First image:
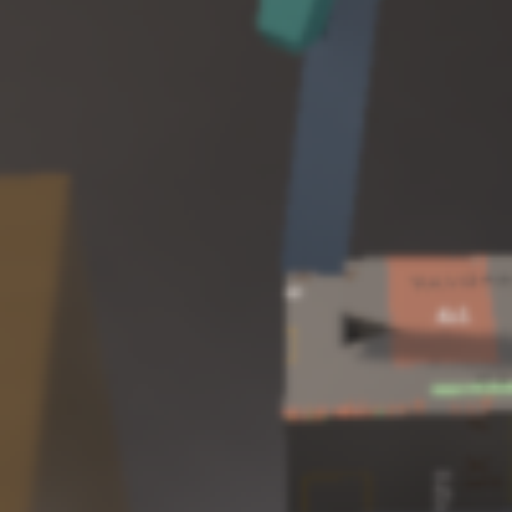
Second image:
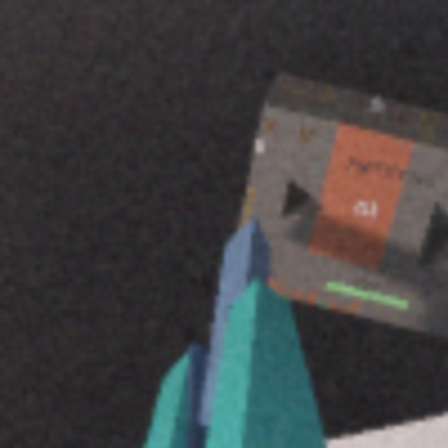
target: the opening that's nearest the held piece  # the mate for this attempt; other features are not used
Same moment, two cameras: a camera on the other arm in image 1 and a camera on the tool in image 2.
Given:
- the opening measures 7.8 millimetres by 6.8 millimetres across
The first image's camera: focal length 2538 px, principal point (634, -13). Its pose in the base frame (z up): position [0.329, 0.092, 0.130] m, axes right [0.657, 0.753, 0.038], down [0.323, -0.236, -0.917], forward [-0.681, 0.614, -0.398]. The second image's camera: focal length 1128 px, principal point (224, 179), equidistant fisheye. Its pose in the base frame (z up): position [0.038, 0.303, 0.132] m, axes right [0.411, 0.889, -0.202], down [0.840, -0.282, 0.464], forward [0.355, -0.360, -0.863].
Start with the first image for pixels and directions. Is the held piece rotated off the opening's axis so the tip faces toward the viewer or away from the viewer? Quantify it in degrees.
toward, 3.3°
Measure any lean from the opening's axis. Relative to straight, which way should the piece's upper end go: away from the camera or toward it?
Its upper end should go toward the camera.
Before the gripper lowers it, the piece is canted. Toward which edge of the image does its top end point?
Right
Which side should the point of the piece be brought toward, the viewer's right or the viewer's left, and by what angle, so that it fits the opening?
The viewer's right, 6.6°
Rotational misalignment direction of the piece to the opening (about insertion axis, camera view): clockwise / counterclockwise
clockwise
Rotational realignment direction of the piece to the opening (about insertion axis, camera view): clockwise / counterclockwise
counterclockwise
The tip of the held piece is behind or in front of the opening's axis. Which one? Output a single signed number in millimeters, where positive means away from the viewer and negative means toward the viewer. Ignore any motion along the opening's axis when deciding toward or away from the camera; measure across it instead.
-2.5
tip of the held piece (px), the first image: (311, 266)
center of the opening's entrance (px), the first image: (363, 326)
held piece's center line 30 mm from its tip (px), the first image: (338, 29)
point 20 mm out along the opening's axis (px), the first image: (362, 179)
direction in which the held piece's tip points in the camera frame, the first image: [-0.15, 0.93, 0.33]
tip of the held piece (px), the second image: (250, 236)
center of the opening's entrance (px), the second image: (299, 203)
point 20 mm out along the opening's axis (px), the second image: (280, 267)
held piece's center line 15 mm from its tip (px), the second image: (245, 285)
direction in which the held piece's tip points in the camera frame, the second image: [0.08, -0.44, 0.89]
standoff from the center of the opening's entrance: 9.9 mm
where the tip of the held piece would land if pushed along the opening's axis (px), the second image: (261, 207)
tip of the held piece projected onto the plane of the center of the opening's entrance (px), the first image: (312, 339)
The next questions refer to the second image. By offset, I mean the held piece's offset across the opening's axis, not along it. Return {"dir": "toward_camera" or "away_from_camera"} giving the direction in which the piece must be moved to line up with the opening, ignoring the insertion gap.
{"dir": "toward_camera"}
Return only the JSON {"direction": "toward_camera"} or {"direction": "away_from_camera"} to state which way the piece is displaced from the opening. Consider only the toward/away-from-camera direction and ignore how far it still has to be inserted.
{"direction": "away_from_camera"}
